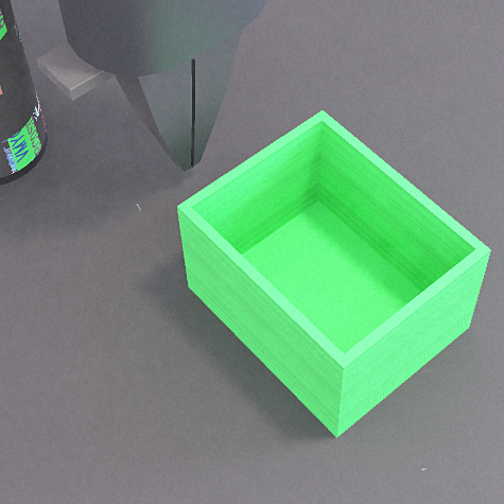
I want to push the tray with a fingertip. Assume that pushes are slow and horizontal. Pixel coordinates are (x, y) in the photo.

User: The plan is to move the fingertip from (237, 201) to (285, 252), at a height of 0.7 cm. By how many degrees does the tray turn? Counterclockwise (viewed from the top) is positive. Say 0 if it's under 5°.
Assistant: 0
